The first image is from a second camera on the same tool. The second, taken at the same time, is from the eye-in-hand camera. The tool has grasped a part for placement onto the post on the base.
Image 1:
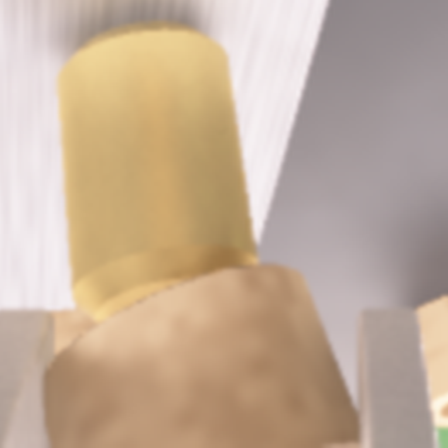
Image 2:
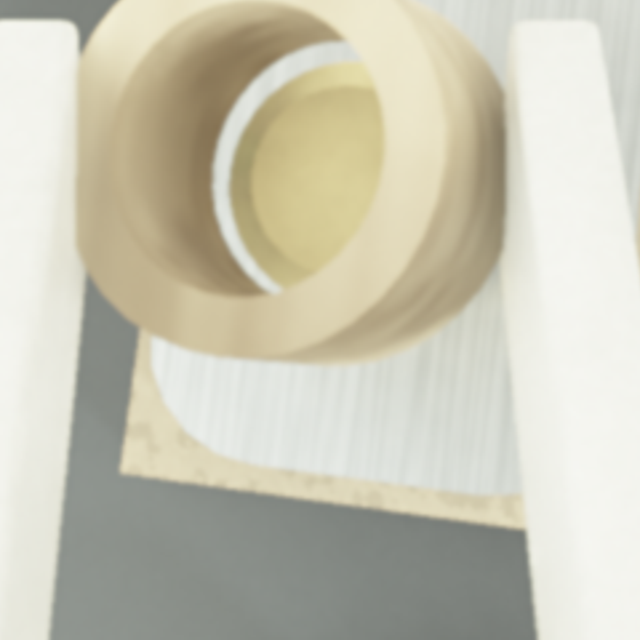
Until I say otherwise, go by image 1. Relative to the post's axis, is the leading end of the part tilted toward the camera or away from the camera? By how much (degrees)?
Away, 1°

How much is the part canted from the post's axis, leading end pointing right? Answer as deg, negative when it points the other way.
-12
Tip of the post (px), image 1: (168, 305)
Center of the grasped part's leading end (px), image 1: (174, 337)
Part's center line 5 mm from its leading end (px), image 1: (193, 394)
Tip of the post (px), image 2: (346, 180)
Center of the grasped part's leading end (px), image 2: (337, 175)
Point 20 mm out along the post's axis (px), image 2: (293, 135)
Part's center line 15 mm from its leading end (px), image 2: (244, 147)
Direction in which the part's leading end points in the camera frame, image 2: [0.38, 0.12, 0.92]
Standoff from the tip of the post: 2.7 mm
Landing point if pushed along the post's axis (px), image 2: (344, 181)
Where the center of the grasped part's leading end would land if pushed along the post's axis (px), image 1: (170, 305)
